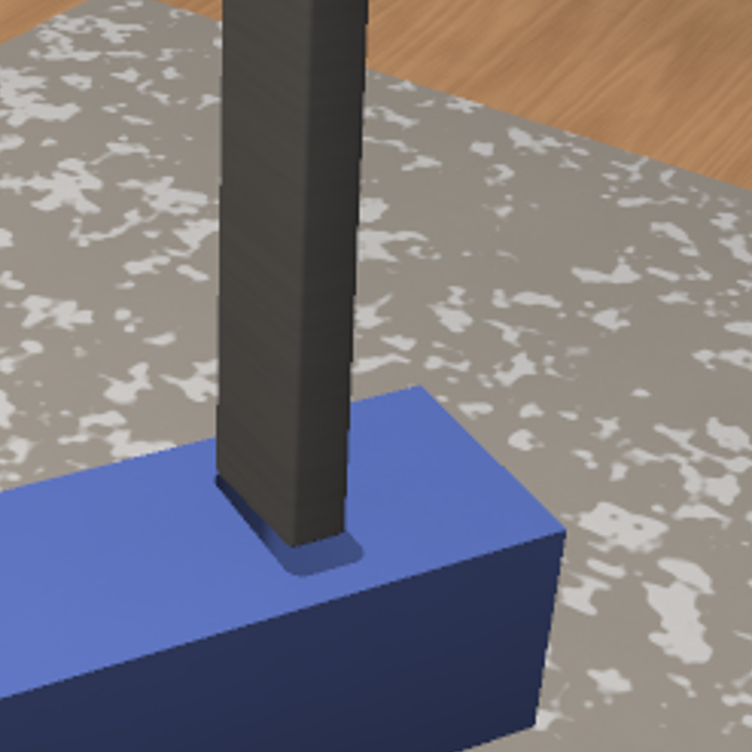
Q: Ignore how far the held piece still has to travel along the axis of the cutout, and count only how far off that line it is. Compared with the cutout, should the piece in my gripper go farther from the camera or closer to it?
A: It should go farther from the camera.

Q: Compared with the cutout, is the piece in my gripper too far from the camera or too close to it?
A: It's too close to the camera.

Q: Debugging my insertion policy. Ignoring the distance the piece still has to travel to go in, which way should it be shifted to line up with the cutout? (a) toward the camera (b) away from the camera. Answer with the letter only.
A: b

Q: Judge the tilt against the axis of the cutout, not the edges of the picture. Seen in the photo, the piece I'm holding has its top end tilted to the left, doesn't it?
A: Yes

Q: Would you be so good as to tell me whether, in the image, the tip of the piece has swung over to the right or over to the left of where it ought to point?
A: It has swung 2° over to the right.

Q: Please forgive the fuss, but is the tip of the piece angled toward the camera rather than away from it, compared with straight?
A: Yes

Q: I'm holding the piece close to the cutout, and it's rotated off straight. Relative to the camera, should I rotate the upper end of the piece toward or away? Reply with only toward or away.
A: toward

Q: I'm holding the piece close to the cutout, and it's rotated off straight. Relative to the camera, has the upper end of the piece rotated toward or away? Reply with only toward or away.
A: away

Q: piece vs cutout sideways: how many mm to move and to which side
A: 1.3 mm, right

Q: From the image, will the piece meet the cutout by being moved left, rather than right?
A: No
